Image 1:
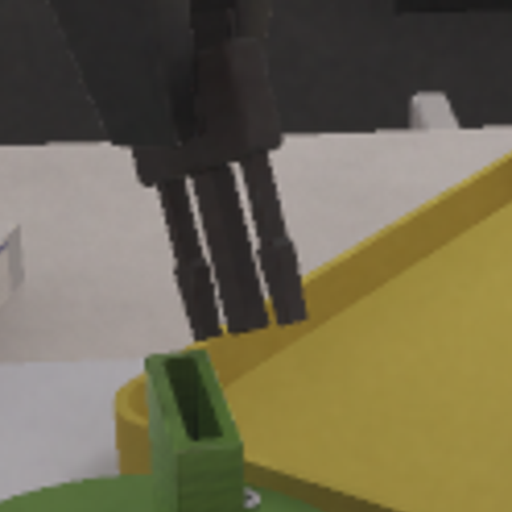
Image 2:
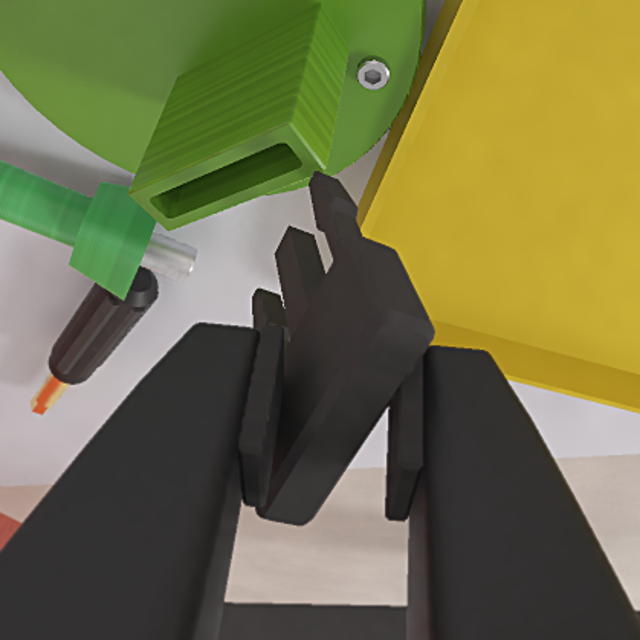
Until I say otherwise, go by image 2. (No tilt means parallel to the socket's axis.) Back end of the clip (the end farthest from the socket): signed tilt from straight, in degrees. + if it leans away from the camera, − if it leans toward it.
-23°
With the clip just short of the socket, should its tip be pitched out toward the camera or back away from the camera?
Out toward the camera
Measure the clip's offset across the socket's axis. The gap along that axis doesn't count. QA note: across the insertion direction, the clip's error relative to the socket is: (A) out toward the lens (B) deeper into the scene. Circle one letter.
B
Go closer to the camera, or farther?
Closer.
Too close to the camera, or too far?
Too far.
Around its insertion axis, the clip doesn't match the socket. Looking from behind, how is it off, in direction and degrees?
Counter-clockwise by 31°
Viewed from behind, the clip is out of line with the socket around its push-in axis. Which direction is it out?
Counterclockwise
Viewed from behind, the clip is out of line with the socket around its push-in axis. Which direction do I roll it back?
Clockwise
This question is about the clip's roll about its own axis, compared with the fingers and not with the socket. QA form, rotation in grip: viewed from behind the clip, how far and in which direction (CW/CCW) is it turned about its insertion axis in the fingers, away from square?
23° CW
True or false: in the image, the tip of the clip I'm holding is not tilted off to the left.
False
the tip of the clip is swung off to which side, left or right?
left
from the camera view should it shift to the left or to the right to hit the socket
to the left
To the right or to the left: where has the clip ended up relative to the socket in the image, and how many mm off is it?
To the right, 13.2 mm
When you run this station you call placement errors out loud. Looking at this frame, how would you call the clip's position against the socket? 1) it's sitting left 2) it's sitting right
2
